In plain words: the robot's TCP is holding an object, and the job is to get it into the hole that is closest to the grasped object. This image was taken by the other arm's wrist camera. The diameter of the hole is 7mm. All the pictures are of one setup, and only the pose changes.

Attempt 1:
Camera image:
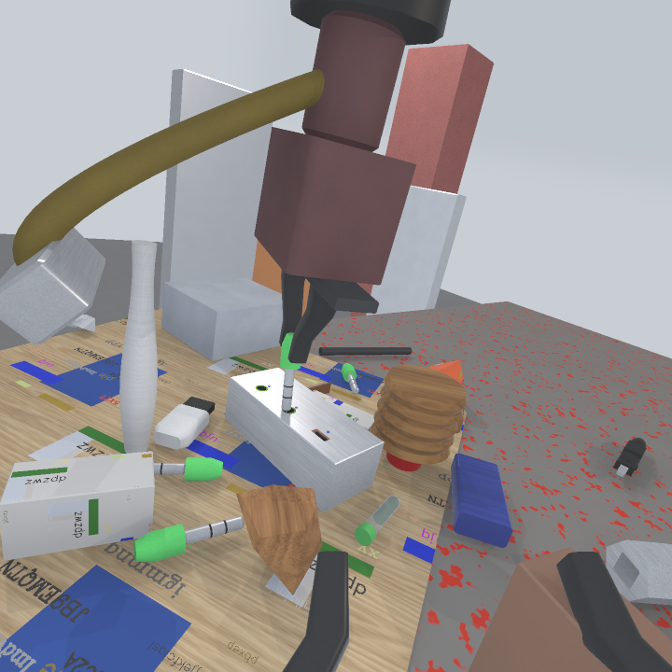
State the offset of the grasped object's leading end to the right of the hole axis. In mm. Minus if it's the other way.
-2

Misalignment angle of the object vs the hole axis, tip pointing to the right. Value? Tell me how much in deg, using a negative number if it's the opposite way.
4.3

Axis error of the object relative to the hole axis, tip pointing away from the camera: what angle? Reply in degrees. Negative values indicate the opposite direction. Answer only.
-6.1

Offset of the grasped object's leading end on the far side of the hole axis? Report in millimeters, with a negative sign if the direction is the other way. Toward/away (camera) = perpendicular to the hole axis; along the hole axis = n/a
-1

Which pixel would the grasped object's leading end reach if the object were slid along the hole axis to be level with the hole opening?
(285, 410)

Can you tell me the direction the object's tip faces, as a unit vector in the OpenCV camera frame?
[-0.12, 0.96, 0.24]

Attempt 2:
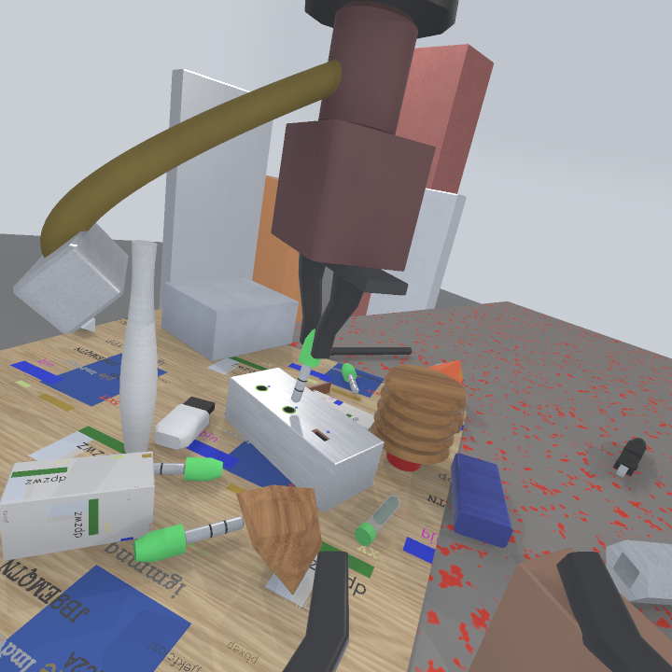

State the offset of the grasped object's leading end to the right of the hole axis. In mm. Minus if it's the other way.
3

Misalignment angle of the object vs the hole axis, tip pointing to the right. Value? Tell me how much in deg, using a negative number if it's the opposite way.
-7.5

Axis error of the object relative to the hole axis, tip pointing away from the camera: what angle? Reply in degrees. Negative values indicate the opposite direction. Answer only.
2.2

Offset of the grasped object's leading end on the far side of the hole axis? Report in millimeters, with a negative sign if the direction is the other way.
2

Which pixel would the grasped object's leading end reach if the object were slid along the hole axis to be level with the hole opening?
(293, 409)

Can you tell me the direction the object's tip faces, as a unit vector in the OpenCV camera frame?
[-0.32, 0.88, 0.36]

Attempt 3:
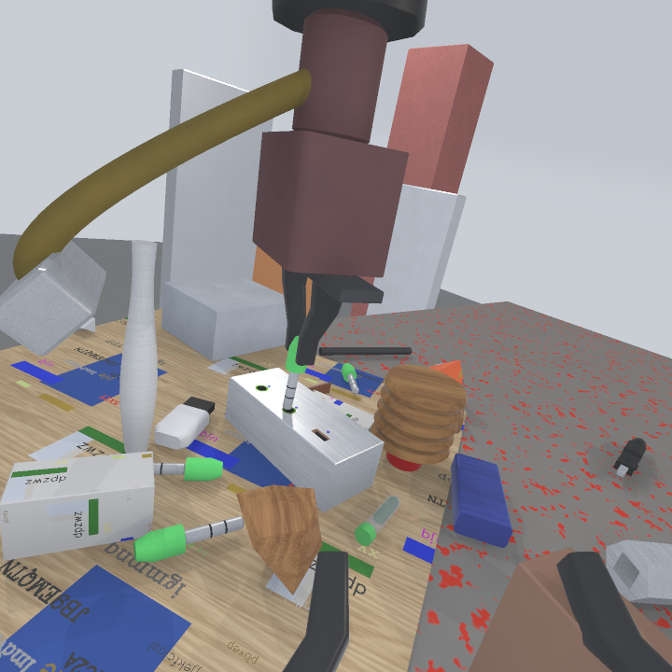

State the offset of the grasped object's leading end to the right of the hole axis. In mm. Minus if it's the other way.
-2

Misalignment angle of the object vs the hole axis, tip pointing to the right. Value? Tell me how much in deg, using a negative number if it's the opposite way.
-1.7

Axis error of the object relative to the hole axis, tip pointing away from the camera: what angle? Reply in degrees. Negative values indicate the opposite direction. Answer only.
2.2

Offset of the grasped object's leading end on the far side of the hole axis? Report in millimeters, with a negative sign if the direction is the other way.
2

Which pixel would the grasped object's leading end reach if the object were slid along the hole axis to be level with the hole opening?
(286, 408)

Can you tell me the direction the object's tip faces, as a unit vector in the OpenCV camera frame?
[-0.22, 0.90, 0.37]

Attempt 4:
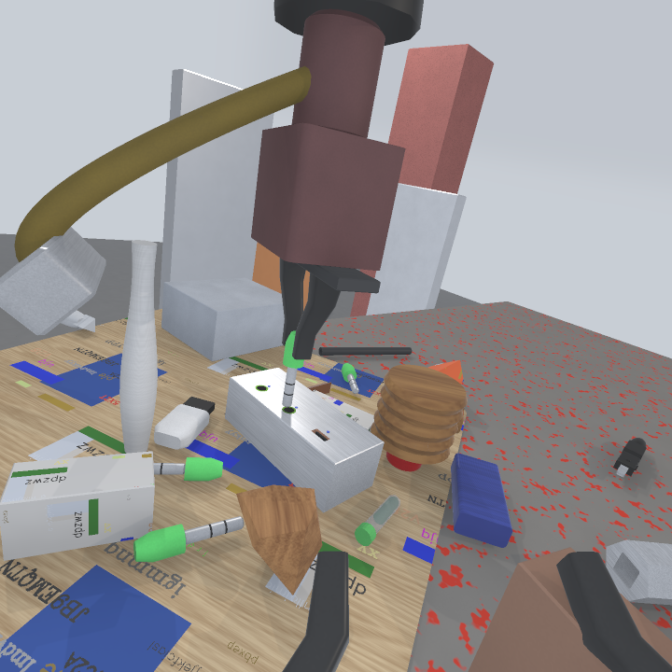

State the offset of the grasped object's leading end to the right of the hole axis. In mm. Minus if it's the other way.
-2

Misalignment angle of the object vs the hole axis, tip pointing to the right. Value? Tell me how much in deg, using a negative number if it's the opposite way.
1.2

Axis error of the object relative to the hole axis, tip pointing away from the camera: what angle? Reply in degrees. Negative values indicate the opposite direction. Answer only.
-1.3

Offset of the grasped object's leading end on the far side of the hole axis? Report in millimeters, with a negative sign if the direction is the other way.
2

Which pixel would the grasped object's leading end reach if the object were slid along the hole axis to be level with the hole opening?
(286, 408)

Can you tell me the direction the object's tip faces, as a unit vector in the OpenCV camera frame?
[-0.17, 0.93, 0.32]

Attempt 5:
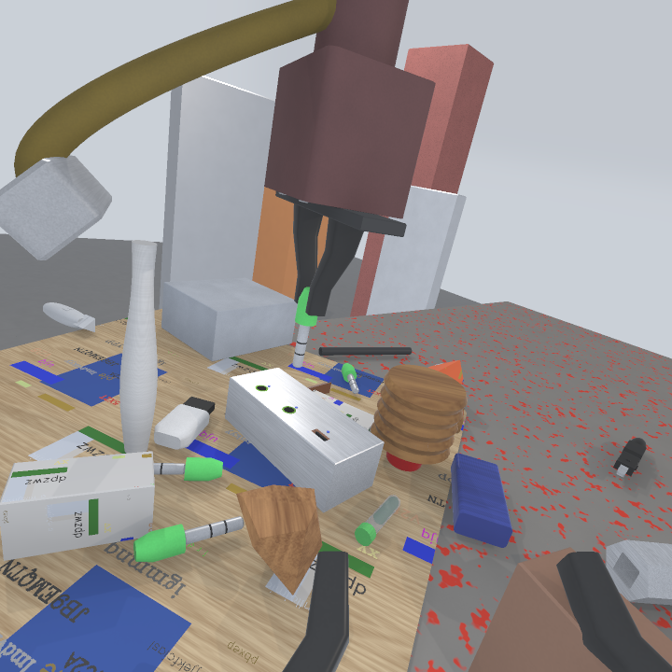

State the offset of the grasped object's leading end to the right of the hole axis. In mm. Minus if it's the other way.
0

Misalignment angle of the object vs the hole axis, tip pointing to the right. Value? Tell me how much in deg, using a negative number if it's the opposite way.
-0.5

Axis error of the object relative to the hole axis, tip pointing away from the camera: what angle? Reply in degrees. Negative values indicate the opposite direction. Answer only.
0.6

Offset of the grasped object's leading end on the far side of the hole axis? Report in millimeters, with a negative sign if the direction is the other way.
0

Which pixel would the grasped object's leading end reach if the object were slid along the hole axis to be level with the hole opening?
(289, 409)

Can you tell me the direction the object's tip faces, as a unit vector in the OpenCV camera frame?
[-0.20, 0.92, 0.35]

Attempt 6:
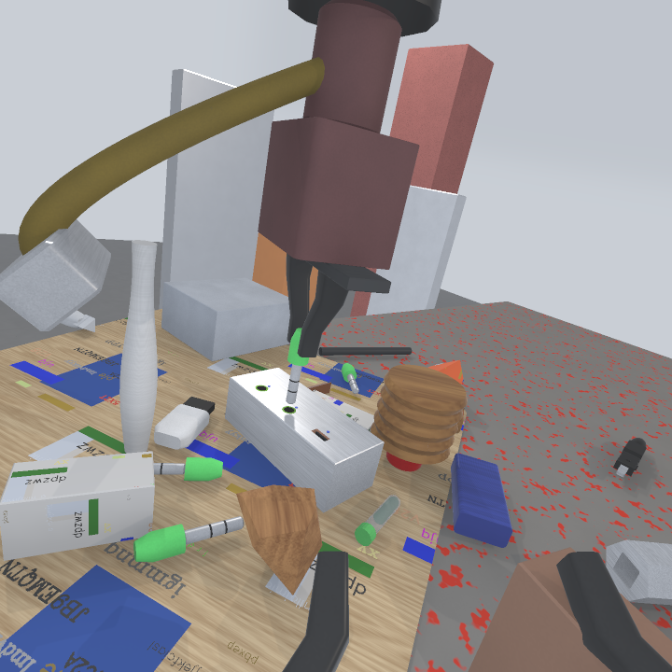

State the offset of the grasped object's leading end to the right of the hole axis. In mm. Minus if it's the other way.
0

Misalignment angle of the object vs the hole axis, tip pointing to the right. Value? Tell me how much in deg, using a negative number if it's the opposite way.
0.0

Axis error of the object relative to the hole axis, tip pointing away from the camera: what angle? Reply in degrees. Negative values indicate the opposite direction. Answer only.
0.0

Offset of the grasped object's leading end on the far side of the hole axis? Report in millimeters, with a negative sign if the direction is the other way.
0

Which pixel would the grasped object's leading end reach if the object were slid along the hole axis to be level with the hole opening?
(289, 409)

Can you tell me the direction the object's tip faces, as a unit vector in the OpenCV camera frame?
[-0.19, 0.92, 0.34]
